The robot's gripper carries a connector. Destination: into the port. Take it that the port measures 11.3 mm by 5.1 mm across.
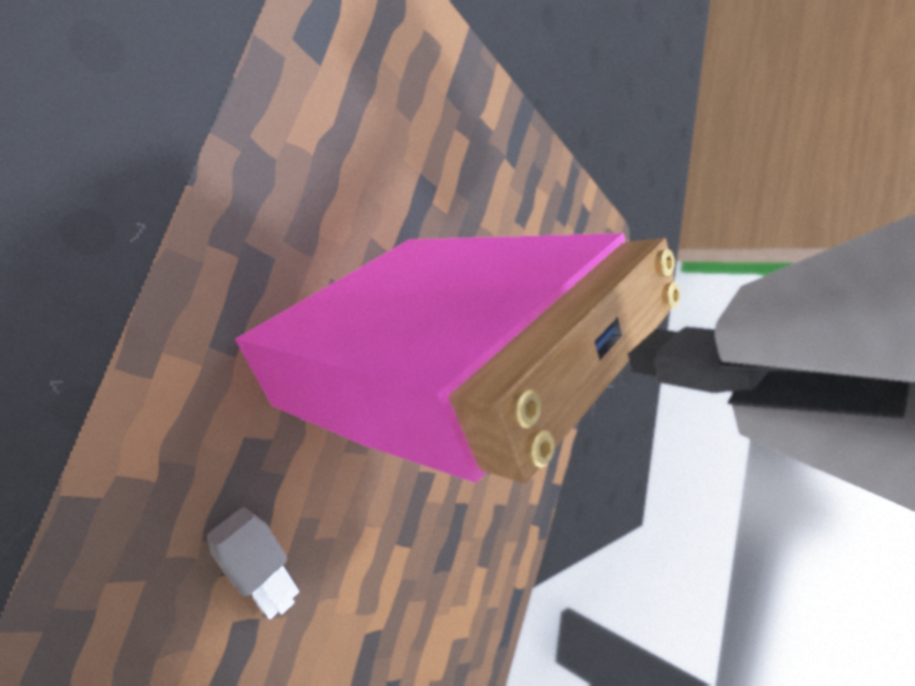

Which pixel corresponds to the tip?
(642,349)

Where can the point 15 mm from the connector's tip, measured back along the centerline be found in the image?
(711,359)

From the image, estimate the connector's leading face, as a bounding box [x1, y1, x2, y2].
[626, 328, 658, 371]

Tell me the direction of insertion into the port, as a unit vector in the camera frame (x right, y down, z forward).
[-0.69, -0.04, 0.72]

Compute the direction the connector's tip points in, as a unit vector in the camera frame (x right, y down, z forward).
[-0.60, -0.12, 0.79]

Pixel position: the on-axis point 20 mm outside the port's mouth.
(700,342)

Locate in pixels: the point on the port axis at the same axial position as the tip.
(640,339)

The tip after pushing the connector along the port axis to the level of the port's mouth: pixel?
(611,348)

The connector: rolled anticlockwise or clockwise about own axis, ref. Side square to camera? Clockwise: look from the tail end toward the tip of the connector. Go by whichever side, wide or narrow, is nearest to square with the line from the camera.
Anticlockwise

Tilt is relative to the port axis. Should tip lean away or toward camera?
toward

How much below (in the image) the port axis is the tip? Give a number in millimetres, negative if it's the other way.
2.1

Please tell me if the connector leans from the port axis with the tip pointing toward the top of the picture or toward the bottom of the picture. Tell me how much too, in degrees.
Up, 4.5°
